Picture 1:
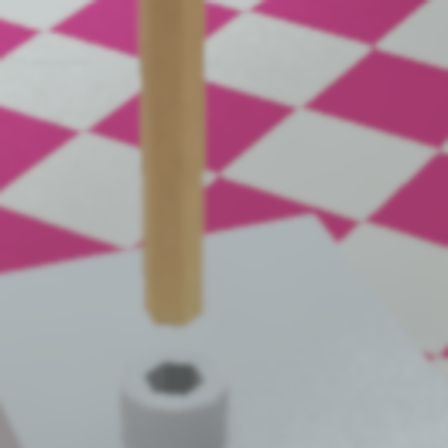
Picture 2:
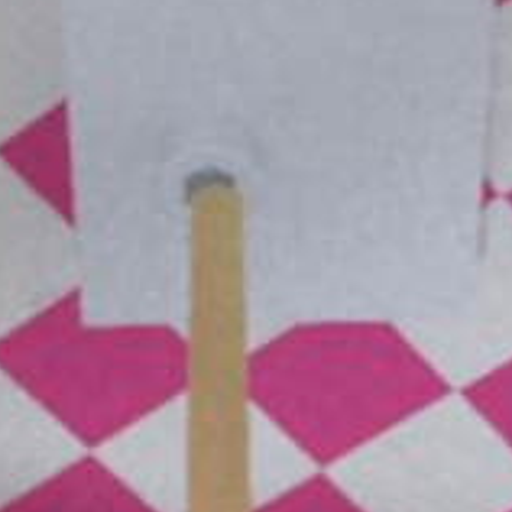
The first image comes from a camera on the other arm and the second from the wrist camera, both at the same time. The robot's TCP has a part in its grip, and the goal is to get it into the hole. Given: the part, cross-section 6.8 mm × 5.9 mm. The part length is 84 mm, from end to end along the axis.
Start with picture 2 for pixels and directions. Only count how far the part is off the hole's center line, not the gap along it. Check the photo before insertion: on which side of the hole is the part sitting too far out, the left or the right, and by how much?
The right, 0.9 mm
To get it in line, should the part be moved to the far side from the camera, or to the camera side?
To the far side from the camera, 2.7 mm.
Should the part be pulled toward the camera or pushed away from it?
pushed
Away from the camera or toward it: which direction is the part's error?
Toward the camera.
